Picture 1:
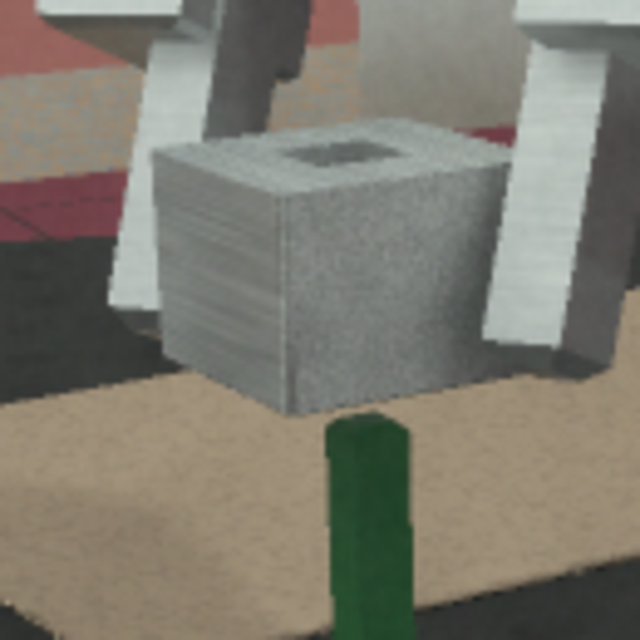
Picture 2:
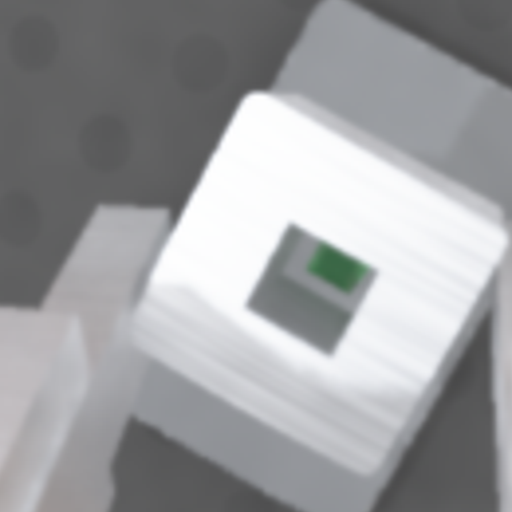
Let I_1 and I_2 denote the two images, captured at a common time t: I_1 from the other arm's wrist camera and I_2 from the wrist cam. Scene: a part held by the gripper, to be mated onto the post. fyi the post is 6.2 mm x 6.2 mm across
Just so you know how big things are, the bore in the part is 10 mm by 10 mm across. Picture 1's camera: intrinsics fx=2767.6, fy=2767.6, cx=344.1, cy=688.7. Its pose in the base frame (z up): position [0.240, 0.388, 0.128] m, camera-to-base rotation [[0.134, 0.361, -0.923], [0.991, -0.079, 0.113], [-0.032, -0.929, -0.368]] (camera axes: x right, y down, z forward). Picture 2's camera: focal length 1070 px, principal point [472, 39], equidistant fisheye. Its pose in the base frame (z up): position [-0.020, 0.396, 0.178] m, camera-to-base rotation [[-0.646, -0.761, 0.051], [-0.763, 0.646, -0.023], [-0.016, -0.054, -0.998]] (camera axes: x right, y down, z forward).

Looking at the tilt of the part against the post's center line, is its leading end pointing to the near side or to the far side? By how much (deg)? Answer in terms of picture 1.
0°
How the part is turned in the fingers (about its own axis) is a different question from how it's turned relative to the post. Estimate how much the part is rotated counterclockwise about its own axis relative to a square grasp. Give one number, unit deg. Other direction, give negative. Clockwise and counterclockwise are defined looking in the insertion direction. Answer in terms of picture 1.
-27
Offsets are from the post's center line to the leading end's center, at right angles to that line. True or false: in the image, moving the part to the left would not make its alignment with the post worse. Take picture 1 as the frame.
False
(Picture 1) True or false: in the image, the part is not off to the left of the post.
False
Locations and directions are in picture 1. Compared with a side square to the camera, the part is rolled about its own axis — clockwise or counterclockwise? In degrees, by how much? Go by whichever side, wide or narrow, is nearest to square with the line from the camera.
Counterclockwise, 28°
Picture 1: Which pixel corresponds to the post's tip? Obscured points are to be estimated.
[367, 418]
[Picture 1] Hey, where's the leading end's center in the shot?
[348, 363]
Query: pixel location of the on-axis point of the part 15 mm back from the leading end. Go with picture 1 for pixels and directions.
[343, 212]
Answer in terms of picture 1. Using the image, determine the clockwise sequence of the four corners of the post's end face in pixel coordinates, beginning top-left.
[337, 417], [375, 410], [396, 420], [358, 427]
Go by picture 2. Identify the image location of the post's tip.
[338, 262]
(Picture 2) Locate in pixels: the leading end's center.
[339, 257]
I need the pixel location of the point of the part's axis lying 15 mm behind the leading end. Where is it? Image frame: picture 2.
[319, 279]
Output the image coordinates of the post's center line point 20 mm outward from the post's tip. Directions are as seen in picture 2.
[310, 291]
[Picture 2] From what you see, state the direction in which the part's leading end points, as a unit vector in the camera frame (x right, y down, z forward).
[0.01, 0.05, 1.00]
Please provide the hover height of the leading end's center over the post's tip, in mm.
5.9 mm
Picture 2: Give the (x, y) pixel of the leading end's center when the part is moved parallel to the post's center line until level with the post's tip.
[346, 250]
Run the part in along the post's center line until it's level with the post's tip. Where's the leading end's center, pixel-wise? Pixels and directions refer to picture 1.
[350, 421]
